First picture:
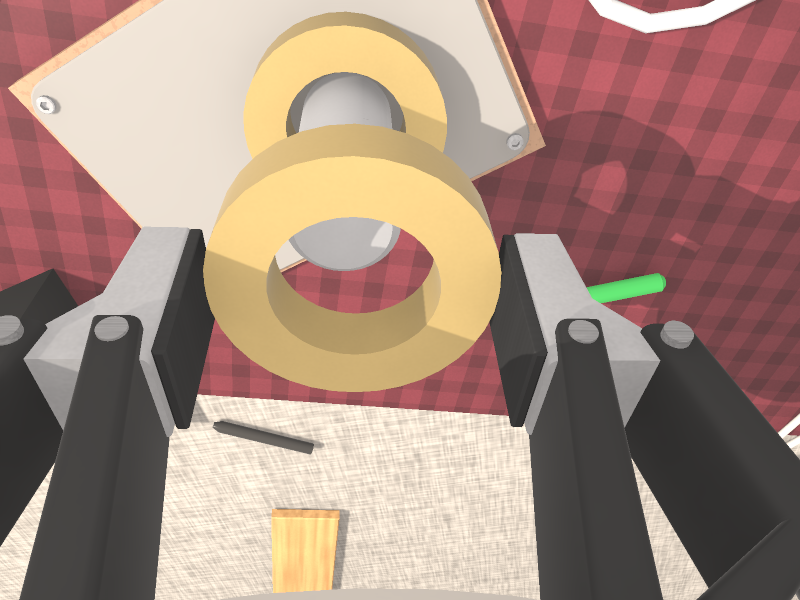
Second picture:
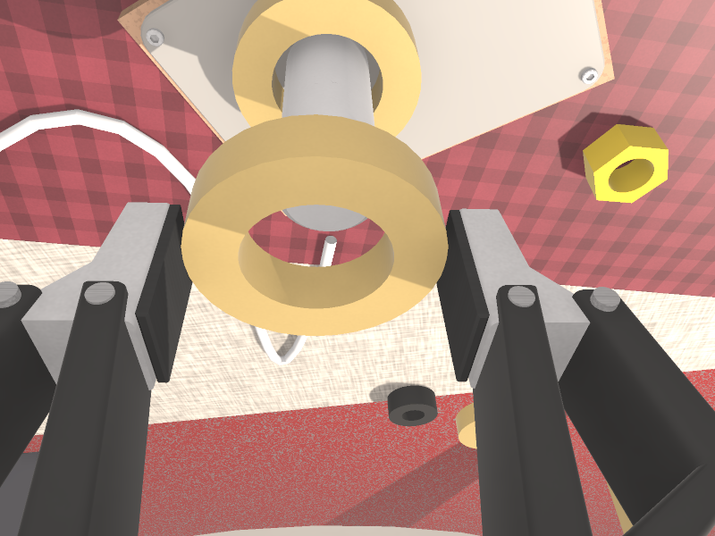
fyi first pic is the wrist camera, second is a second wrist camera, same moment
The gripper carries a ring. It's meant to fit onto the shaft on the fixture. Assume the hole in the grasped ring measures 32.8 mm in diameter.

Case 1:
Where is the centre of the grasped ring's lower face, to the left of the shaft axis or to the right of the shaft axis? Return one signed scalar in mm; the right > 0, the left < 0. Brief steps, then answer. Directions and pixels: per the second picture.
Leading end at (316, 219), shaft at (328, 199)
Gap along the axis ≈ 7.5 mm
Pushed straight on, it lands at (317, 197)
Its miss has a component of 11.6 px to the left
Scale that way ≈ 4.24 px/mm
Offset = 11.6 / 4.24 = 2.7 mm
=> -2.7
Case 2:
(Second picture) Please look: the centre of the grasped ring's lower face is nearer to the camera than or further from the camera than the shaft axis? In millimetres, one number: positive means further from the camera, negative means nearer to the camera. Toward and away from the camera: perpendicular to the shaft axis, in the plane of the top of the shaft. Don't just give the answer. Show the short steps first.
The second picture: leading end at (316, 219), shaft at (328, 199)
The first picture: leading end at (355, 252), shaft at (342, 228)
Let g be the gap along the axis, d the offset away from the second picture's camera, and s the offset to the right in the second picture
s ≈ -2.7 mm
In the second picture it looks 4.4 mm out along the axis: 0.67 g + 0.74 d + 0.01 s = 4.4
In the first picture it looks 4.6 mm out along the axis: 0.54 g - 0.84 d + 0.04 s = 4.6
Solving: g = 7.5 mm, d = -0.8 mm
=> -0.8
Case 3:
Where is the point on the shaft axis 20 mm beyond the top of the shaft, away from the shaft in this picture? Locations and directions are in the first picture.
(340, 286)
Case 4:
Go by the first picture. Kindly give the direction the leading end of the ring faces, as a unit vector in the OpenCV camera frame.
[-0.04, -0.63, 0.78]
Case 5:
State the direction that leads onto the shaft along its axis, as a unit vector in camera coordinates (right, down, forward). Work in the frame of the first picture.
[-0.05, -0.63, 0.77]
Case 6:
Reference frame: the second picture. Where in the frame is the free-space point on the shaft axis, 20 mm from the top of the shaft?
(329, 262)
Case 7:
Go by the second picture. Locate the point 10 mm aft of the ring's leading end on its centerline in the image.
(316, 251)
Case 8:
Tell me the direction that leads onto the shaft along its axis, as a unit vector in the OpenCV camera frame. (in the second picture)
[-0.04, -0.75, 0.65]
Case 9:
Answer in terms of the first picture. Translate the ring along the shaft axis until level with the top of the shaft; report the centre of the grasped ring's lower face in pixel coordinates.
(355, 232)
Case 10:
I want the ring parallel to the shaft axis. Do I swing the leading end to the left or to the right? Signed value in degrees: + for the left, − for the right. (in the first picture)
0
